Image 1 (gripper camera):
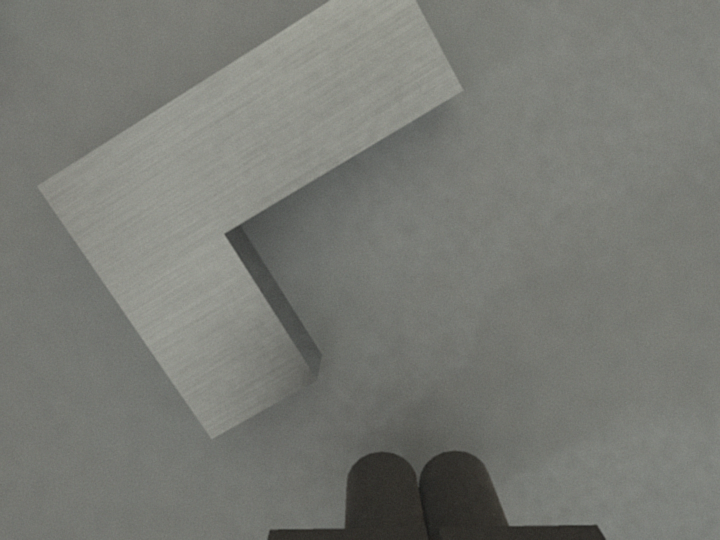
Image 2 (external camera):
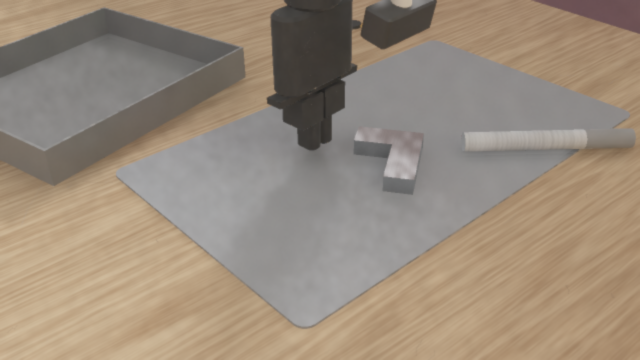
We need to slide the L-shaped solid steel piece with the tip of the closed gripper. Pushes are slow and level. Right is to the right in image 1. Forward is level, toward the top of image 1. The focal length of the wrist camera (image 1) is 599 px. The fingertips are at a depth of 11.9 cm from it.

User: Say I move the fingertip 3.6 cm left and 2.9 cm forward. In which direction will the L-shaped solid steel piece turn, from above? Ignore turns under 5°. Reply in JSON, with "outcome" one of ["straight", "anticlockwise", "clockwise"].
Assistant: {"outcome": "clockwise"}
